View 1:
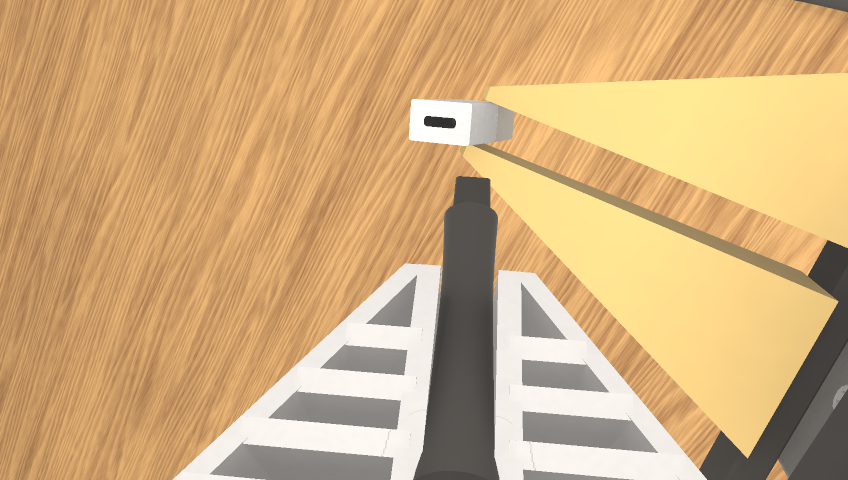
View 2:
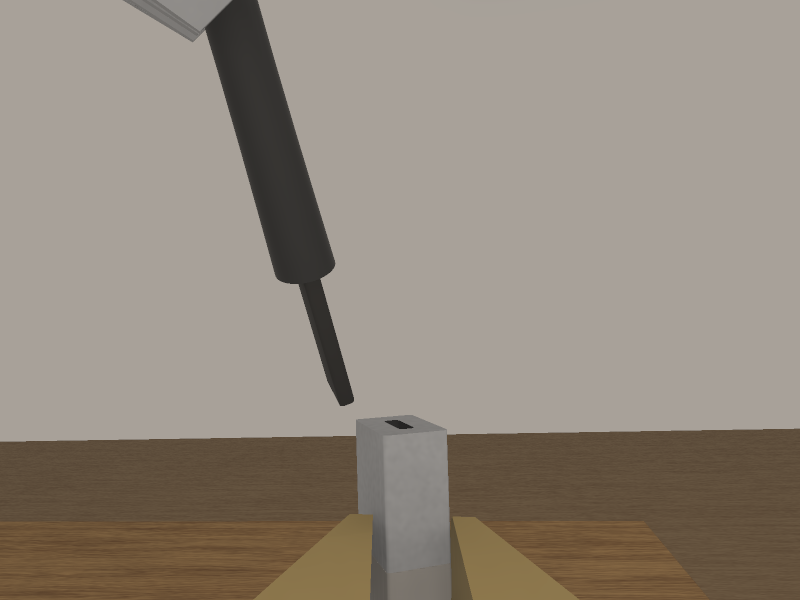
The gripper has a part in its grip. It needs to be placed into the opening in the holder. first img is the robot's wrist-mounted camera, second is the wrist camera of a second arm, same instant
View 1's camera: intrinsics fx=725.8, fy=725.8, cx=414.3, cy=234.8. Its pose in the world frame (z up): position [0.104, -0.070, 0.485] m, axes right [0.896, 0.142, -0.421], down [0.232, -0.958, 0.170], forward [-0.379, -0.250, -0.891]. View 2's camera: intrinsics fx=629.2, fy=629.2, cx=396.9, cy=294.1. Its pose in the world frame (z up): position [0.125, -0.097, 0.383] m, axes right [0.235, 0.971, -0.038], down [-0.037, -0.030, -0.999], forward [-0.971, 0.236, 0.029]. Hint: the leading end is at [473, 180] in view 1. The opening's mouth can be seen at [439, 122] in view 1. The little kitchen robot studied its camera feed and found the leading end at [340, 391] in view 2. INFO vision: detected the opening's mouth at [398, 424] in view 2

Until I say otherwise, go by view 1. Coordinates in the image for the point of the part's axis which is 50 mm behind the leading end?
[461, 393]

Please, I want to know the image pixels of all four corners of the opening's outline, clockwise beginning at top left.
[424, 115], [456, 118], [455, 129], [423, 126]

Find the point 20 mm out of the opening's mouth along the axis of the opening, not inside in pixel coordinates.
[385, 125]

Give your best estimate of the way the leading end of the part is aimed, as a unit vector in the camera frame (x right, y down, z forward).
[0.09, -0.49, 0.87]

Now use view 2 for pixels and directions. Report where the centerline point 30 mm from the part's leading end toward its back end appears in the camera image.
[242, 54]

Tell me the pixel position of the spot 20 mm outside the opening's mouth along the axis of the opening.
[393, 243]

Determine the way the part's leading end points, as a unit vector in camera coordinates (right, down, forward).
[0.21, 0.90, 0.39]

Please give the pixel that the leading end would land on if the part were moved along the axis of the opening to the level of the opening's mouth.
[342, 446]

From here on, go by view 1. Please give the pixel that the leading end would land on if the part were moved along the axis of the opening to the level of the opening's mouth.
[483, 177]

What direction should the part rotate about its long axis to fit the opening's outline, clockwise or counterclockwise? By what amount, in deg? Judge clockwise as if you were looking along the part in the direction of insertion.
counterclockwise, 3 degrees

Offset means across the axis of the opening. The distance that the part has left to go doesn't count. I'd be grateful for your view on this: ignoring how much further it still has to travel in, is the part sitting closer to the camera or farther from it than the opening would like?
closer

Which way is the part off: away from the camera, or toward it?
toward

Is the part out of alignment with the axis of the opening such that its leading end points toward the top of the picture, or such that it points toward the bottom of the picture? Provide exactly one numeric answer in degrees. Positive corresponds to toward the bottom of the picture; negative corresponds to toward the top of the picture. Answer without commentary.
-22

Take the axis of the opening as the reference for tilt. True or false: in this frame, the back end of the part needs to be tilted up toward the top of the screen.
True

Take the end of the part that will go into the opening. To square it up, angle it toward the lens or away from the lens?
Toward the lens

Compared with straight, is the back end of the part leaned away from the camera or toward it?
Toward the camera
